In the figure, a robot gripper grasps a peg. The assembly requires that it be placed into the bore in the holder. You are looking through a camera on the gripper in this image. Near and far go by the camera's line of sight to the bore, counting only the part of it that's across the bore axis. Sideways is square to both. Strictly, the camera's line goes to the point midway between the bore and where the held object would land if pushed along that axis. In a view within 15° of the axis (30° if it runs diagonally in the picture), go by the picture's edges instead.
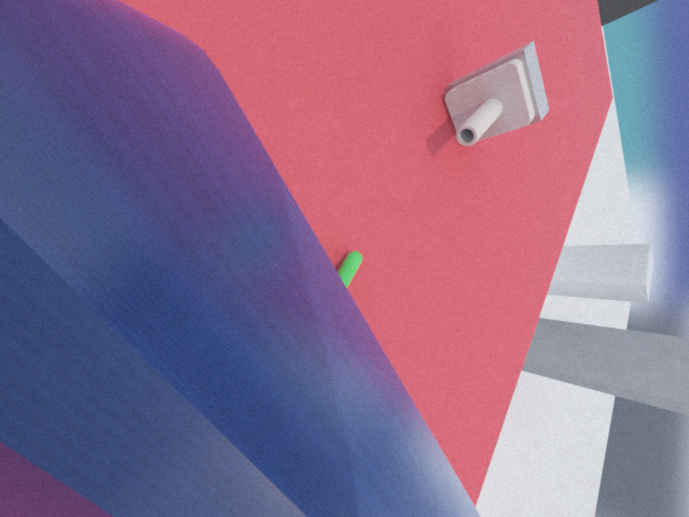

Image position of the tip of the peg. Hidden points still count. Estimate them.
(357, 253)

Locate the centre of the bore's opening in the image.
(466, 135)

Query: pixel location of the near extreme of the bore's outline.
(471, 130)

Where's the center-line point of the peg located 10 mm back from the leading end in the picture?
(348, 268)

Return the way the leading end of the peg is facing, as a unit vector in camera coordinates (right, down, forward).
[0.44, -0.72, 0.54]

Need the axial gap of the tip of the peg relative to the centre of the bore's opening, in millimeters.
85

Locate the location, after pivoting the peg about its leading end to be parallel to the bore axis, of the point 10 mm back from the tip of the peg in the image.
(345, 266)

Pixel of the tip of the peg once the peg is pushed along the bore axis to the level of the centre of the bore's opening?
(438, 167)

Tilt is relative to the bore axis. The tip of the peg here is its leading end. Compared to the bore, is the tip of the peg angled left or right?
Left.

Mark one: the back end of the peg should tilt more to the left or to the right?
left

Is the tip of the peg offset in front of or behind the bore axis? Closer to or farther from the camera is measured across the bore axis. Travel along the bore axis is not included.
Behind
